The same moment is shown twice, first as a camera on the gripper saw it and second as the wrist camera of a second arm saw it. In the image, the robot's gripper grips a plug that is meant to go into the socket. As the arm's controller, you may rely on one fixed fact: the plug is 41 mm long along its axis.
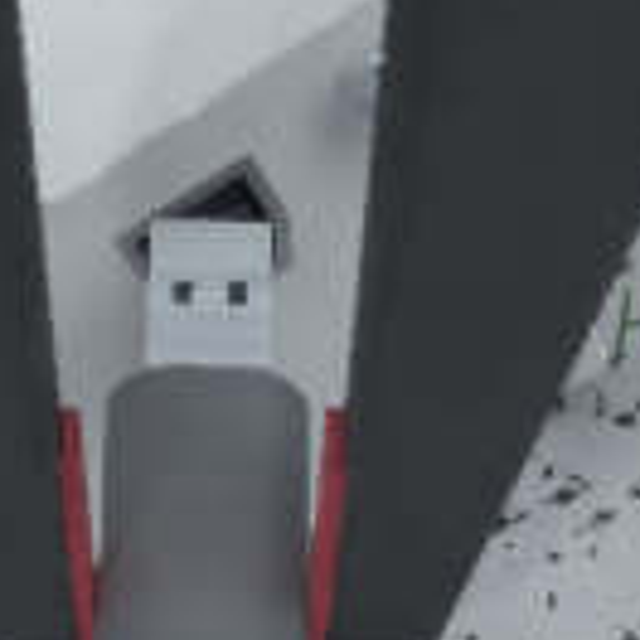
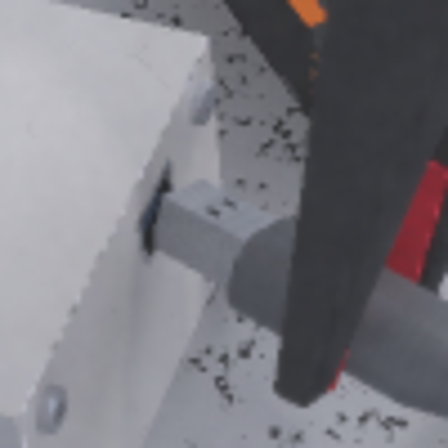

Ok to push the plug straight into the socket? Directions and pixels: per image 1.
Not yet. Tilt the plug's rear end 15 deg right and 6 deg towards the camera, pivoting on its leading end. Turn it 28 deg counterclockwise, as seen from its rear end. Move the plug 1 mm away from the camera. Then push it straight in.
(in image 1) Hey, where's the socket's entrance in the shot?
(214, 246)
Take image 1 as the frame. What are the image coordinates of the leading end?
(211, 257)
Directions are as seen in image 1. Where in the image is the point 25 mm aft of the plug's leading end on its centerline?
(203, 588)
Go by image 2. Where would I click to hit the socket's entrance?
(156, 216)
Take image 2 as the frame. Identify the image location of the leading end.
(173, 213)
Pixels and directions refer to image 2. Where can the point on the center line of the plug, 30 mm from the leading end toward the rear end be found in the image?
(392, 334)
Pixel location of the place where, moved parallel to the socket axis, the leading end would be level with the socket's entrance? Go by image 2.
(155, 209)
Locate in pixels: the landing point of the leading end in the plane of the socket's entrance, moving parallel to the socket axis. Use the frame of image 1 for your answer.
(204, 234)
